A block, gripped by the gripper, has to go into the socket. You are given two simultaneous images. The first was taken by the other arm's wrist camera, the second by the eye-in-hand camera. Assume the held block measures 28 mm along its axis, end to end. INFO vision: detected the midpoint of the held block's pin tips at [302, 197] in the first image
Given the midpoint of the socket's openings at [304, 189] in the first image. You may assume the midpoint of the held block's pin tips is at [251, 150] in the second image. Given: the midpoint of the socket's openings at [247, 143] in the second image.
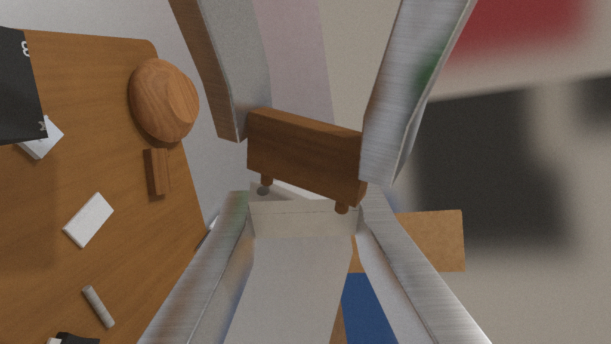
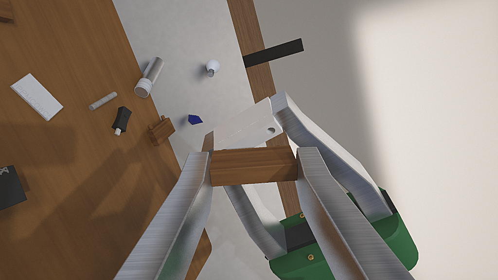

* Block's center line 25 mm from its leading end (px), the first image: [309, 133]
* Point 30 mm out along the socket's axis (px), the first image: [301, 125]
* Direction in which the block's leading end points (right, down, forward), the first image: [-0.10, 0.89, 0.45]
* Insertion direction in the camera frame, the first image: [0.02, 0.71, 0.70]
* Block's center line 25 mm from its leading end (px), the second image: [253, 172]
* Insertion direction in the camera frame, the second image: [-0.10, -0.67, 0.73]
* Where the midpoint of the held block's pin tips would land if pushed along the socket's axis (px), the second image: [251, 148]
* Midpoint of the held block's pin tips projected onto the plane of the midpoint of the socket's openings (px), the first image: [302, 199]

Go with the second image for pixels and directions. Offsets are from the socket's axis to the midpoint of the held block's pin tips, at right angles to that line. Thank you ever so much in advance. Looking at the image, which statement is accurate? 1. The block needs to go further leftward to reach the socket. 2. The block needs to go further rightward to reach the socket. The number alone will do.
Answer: 1

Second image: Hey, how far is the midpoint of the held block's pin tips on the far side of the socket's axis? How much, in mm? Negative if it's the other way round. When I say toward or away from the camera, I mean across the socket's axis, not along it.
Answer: +4.9

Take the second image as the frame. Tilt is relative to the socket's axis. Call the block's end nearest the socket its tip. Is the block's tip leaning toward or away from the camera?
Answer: It's leaning away from the camera.

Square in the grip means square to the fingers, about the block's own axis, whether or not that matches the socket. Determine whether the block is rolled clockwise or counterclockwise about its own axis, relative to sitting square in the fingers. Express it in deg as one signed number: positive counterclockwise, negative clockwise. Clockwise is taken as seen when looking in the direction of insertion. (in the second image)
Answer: +1

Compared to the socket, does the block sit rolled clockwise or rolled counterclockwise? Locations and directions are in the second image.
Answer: Clockwise

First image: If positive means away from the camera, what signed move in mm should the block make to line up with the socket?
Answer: +5.0 mm

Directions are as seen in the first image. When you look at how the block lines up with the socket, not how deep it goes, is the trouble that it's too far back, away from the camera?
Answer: No
